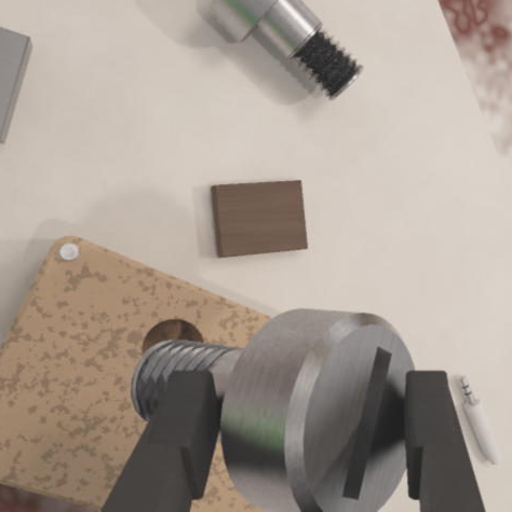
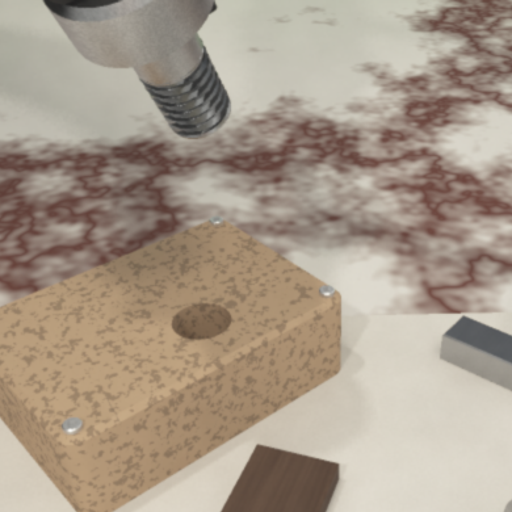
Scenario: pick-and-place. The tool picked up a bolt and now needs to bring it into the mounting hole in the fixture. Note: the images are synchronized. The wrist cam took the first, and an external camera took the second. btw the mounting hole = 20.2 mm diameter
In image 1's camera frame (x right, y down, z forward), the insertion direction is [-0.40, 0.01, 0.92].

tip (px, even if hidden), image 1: (166, 382)
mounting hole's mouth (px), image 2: (201, 321)
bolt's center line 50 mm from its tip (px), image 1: (336, 415)

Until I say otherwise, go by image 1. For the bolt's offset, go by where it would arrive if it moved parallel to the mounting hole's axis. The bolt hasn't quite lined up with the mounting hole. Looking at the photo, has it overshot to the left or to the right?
It has overshot to the left.

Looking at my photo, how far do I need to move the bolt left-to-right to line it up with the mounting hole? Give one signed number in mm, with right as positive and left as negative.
+9.7 mm

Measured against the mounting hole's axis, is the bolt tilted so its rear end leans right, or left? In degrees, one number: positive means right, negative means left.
30

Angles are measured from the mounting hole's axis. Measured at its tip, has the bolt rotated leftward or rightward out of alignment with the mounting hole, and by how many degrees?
Leftward, 30°
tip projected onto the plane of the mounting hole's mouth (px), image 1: (142, 343)

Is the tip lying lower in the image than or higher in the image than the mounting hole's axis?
higher

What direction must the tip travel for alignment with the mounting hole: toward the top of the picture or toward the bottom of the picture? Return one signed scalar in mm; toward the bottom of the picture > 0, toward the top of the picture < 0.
2.3
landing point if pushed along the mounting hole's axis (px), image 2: (222, 307)
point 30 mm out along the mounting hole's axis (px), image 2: (191, 245)
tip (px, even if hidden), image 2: (200, 113)
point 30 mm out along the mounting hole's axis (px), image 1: (185, 362)
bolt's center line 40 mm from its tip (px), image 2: (142, 9)
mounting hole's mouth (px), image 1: (173, 348)
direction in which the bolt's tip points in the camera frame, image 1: [-0.81, 0.00, 0.59]
